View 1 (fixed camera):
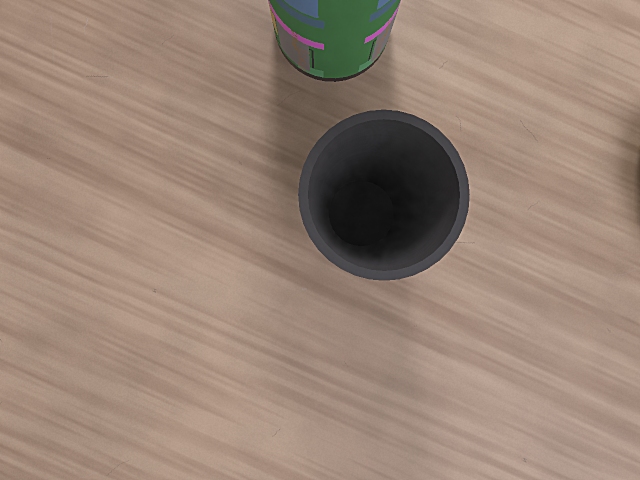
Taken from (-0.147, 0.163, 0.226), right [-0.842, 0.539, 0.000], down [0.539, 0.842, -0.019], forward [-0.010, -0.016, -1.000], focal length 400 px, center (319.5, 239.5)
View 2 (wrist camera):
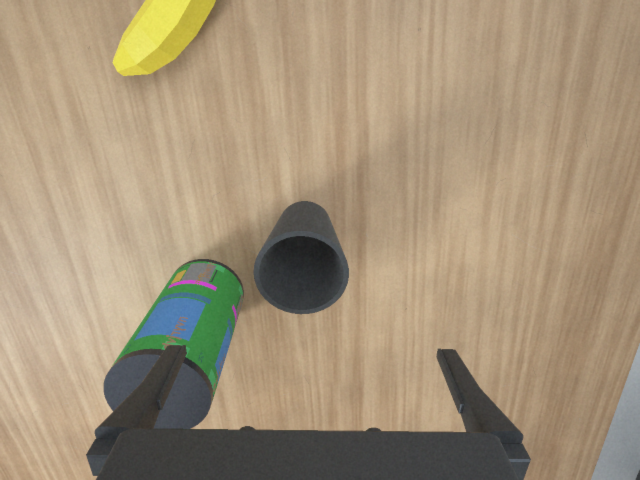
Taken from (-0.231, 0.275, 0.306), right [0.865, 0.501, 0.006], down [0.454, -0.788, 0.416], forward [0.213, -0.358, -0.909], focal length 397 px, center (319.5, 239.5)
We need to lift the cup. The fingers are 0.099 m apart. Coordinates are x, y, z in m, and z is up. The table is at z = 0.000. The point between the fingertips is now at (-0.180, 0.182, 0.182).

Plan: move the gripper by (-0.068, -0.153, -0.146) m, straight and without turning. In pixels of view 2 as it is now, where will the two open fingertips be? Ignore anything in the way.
(92, 326) and (212, 328)

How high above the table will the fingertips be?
0.036 m

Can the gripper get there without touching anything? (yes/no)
no
